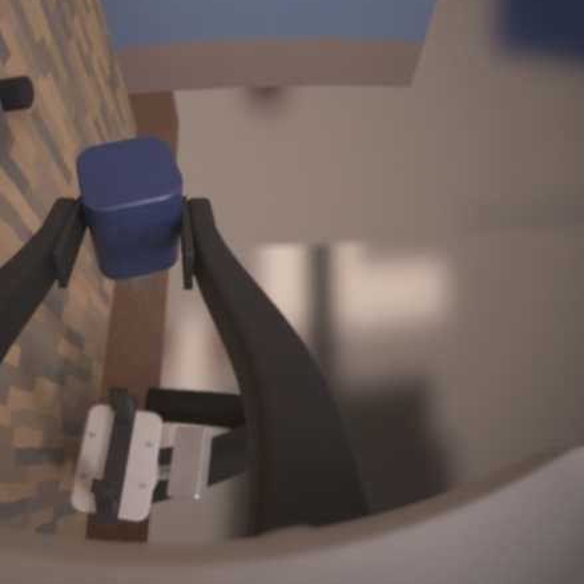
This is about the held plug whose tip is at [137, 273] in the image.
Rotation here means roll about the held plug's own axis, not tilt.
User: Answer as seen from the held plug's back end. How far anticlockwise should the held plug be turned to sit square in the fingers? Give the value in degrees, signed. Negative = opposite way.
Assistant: -15
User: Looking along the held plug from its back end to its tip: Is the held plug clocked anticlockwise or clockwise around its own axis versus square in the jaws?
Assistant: anticlockwise
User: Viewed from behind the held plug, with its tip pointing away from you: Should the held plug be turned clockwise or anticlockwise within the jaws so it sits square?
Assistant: clockwise
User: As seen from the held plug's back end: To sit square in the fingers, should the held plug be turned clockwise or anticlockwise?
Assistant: clockwise
